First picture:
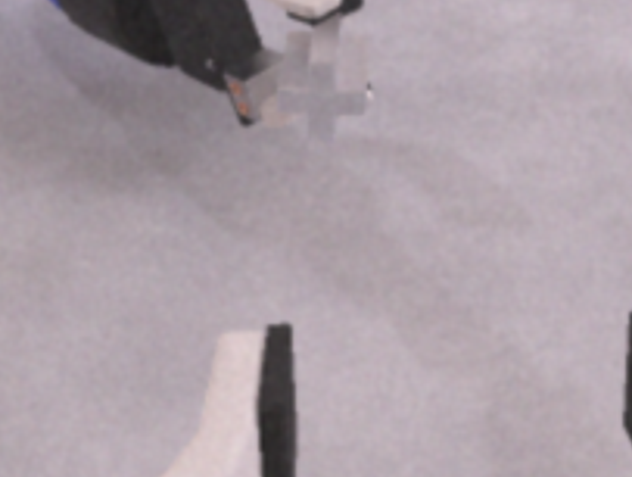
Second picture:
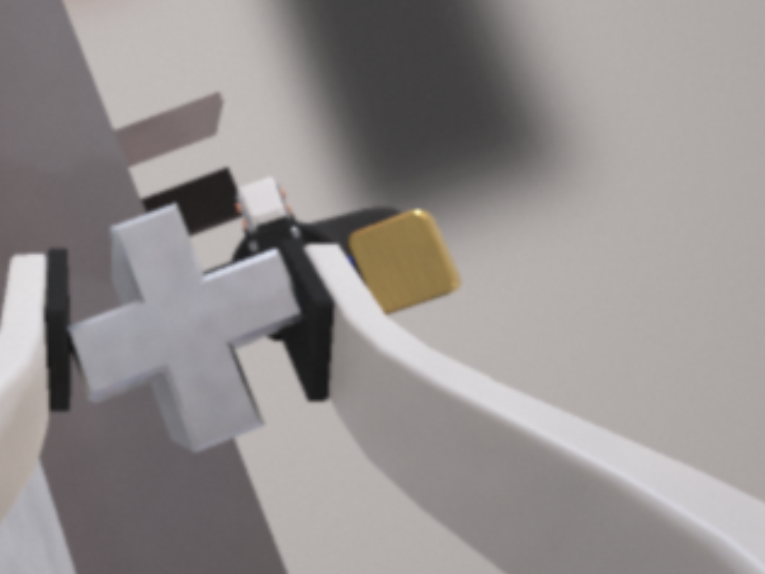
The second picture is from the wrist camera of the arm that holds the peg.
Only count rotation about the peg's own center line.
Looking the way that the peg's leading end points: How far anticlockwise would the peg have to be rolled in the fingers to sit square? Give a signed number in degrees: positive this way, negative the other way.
-18

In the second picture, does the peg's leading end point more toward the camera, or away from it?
away

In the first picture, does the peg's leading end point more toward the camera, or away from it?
toward
